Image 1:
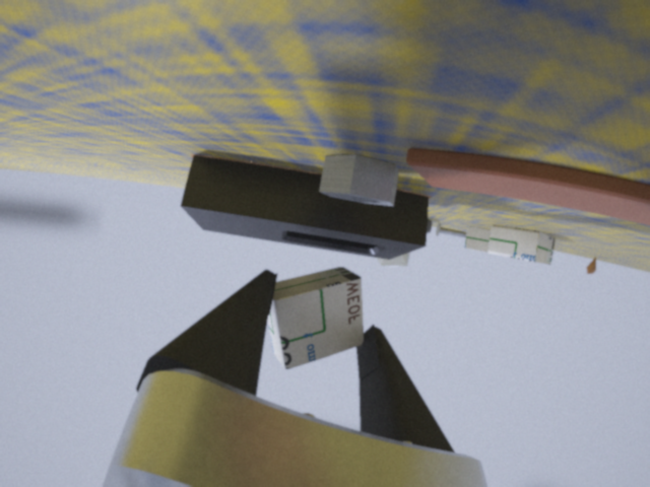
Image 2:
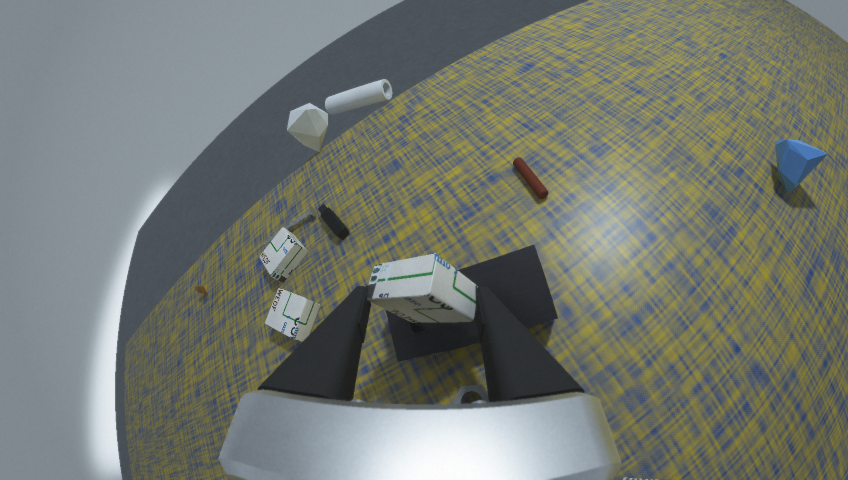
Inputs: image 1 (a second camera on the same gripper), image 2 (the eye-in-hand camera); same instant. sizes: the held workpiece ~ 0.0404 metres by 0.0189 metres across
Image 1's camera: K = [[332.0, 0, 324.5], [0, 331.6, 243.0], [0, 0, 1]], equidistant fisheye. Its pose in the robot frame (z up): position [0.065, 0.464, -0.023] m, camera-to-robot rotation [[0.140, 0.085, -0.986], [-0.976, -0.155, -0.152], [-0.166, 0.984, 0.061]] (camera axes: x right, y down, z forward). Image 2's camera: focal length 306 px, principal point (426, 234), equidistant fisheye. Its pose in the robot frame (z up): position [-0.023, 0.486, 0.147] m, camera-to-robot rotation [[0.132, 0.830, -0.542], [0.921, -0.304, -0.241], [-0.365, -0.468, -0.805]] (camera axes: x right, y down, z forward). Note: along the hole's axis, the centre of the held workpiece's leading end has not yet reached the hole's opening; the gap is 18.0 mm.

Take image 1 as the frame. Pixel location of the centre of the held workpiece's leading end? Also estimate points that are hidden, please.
(311, 281)
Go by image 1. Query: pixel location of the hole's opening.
(332, 243)
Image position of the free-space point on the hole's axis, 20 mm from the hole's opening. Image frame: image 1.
(326, 288)
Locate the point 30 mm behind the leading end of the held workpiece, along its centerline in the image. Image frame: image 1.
(317, 340)
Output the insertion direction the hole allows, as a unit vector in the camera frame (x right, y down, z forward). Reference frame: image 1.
[0.13, -0.97, 0.19]
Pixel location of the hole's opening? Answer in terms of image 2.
(439, 308)
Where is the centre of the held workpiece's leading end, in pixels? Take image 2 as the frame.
(442, 305)
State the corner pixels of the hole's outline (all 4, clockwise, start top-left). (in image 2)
(403, 301), (469, 281), (478, 315), (411, 333)
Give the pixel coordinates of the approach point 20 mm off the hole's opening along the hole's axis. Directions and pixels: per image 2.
(429, 307)
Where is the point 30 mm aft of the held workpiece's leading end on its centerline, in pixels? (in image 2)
(404, 281)
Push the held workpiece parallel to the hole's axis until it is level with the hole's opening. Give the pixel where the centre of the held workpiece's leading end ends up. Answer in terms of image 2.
(451, 306)
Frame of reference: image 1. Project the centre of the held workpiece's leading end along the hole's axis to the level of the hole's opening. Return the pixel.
(317, 240)
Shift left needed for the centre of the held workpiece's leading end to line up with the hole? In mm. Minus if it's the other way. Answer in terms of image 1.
-6.8
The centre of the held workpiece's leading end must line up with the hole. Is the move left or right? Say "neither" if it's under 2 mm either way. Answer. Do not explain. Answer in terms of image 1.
Right
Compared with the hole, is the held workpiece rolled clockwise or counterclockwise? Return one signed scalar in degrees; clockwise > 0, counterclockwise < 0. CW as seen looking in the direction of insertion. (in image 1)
17
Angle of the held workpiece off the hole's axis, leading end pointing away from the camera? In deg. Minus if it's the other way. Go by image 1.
-27
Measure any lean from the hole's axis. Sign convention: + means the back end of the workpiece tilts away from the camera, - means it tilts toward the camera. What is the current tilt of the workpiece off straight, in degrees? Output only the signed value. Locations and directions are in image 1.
+27
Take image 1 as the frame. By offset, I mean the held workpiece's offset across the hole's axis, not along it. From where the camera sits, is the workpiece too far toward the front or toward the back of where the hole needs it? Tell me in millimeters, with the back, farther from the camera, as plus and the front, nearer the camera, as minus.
-1.5 mm
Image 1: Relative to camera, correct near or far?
Far
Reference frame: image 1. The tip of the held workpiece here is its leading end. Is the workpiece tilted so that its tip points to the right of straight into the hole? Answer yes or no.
no
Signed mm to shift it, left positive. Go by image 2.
6.8 mm
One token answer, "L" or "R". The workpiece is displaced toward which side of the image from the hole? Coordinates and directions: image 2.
R
